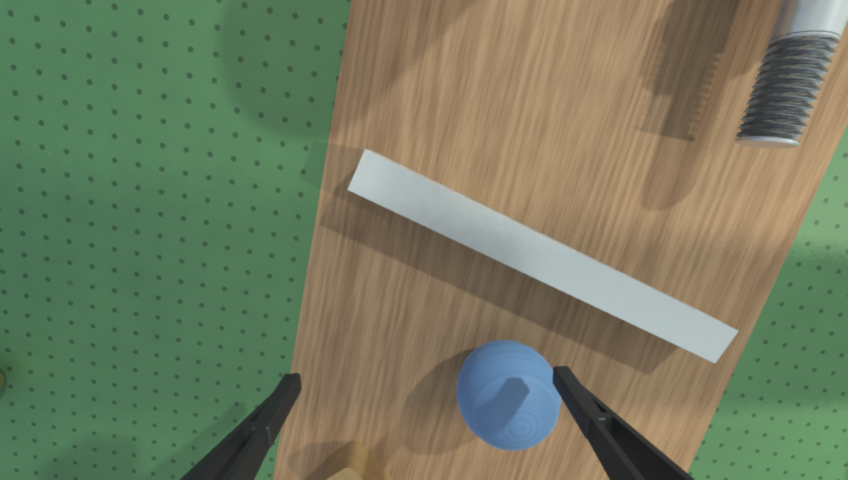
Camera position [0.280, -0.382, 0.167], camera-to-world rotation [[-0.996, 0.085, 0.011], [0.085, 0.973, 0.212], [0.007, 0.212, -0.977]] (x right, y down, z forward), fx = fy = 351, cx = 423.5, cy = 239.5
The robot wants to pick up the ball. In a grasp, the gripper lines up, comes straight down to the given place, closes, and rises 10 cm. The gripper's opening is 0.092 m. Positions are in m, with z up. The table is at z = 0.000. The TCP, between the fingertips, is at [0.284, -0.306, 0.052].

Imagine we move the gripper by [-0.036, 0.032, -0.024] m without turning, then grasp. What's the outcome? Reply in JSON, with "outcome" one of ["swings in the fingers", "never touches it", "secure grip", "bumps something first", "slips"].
{"outcome": "secure grip"}
